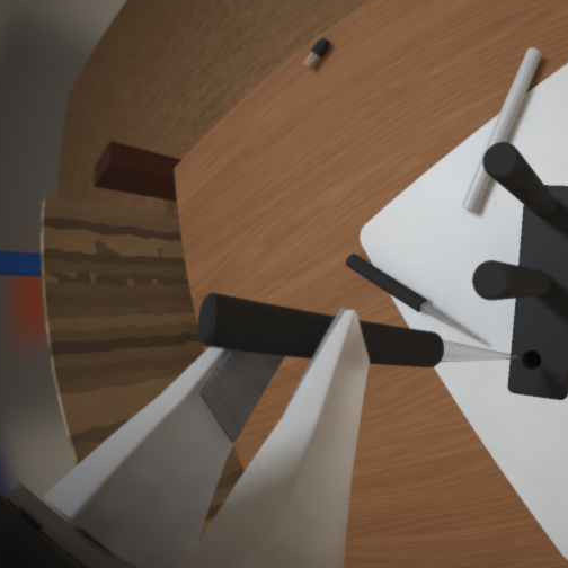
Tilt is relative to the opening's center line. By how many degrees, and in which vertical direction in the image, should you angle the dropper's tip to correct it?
10.2° up

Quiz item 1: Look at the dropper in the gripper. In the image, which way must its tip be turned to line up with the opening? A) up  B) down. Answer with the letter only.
A

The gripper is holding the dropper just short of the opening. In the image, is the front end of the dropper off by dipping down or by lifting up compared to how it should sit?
down

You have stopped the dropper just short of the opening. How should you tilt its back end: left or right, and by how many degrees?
Right, 17.2°

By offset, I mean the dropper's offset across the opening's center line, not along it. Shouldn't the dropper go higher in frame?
No

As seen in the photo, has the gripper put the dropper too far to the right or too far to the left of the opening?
It has put it too far to the left.

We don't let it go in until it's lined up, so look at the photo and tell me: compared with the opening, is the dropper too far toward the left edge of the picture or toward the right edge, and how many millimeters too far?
Toward the left edge, 3.1 mm

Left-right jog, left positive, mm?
-3.1 mm
